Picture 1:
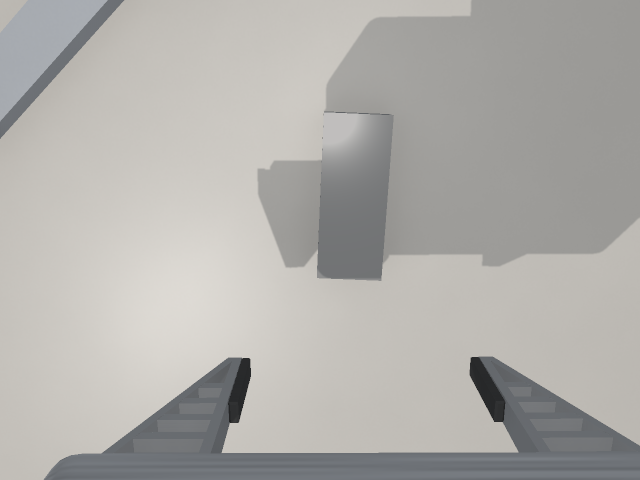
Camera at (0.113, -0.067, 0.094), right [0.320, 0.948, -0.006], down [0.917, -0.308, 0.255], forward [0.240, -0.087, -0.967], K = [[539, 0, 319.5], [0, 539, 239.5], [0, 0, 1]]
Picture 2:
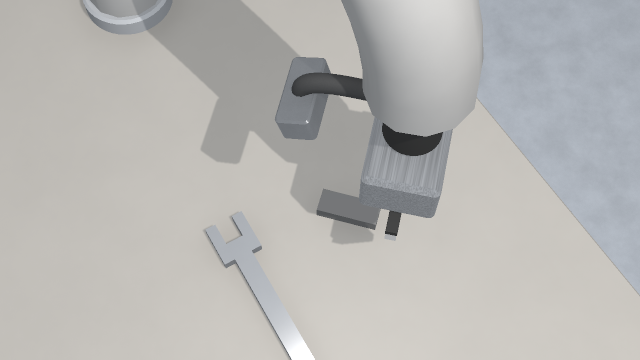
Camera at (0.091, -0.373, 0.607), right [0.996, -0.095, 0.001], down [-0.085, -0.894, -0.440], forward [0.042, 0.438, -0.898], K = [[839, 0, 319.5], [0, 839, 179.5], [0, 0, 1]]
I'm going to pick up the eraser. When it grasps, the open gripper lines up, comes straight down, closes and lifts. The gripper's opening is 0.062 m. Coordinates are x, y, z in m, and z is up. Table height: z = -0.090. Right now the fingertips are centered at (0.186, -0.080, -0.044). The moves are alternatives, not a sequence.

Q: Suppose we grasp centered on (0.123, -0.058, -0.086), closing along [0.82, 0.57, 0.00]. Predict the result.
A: It slips out as the fingers close.

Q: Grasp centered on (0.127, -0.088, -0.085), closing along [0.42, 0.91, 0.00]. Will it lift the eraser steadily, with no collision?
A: No

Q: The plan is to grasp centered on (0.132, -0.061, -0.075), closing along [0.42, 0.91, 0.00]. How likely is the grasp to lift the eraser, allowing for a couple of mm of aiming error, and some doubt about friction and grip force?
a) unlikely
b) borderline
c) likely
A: a

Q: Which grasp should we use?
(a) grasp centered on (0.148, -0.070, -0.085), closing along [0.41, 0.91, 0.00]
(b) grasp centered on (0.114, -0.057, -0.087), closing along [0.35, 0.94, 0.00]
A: (a)
